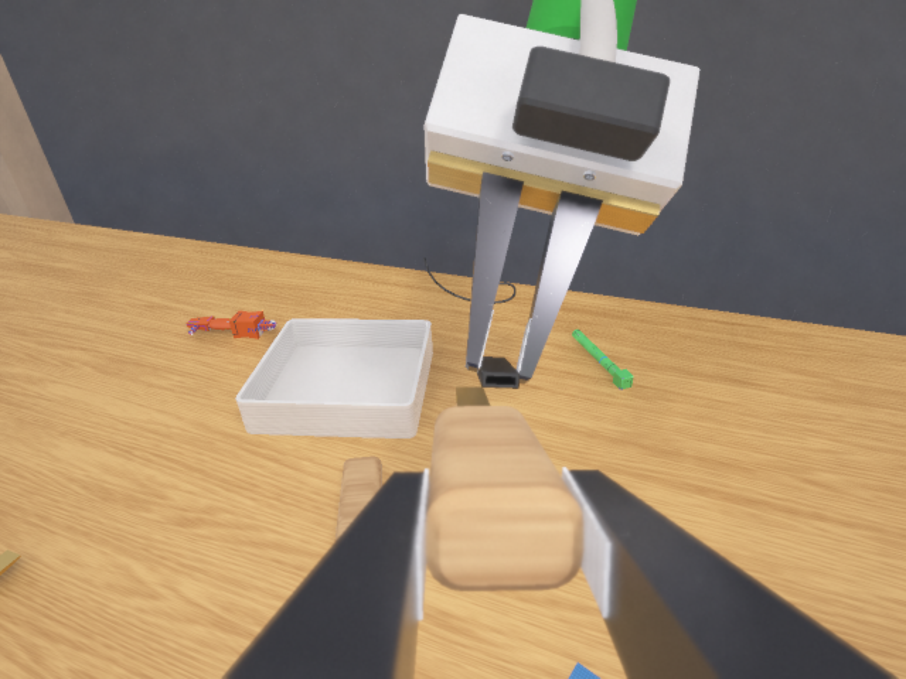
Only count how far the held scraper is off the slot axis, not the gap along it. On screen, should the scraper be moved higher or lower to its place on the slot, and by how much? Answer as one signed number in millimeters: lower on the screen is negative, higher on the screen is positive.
+2.9 mm
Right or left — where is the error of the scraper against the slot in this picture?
Left
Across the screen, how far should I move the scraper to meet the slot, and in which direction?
11.8 mm to the right
